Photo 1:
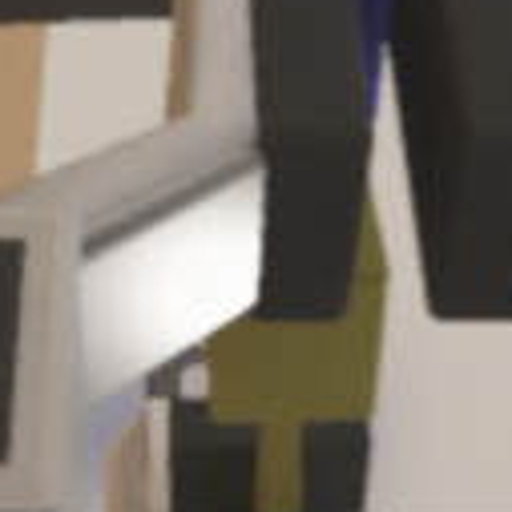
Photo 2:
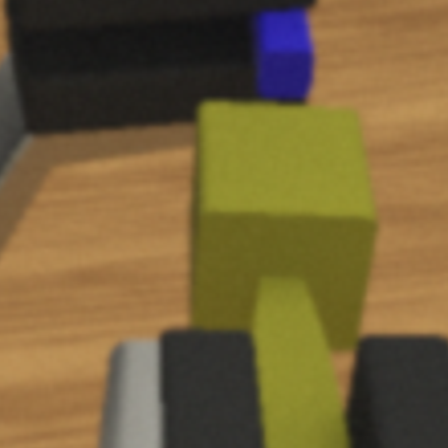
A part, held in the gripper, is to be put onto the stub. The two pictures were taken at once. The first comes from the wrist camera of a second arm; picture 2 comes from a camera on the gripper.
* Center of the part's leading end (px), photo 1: [293, 216]
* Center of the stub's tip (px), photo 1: [343, 102]
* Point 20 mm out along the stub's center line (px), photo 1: [327, 279]
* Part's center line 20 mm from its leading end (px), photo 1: [284, 382]
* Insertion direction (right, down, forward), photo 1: [0.00, -0.84, -0.55]
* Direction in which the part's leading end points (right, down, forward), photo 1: [-0.01, -0.85, -0.53]
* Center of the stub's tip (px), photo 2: [286, 74]
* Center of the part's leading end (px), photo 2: [271, 171]
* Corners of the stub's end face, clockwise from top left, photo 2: [261, 50], [315, 50], [311, 97], [257, 97]
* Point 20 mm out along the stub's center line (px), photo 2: [305, 199]
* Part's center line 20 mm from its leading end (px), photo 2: [283, 312]
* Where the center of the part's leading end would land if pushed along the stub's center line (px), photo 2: [263, 107]
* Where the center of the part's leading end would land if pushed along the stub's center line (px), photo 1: [300, 119]
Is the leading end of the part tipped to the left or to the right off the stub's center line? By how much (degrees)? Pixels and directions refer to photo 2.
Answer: Right, 1.3°
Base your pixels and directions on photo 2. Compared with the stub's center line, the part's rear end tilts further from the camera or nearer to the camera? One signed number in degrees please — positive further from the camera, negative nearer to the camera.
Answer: -0.8
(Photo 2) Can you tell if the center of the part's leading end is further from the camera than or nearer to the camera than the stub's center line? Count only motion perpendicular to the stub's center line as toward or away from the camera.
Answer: Further
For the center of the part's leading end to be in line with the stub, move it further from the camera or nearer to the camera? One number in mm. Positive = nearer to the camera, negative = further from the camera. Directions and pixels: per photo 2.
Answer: 3.2
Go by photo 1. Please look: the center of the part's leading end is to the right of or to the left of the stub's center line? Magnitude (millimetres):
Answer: Left, 3.3 mm
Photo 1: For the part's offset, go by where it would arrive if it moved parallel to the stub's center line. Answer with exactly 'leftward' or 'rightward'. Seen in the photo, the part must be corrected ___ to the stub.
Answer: rightward
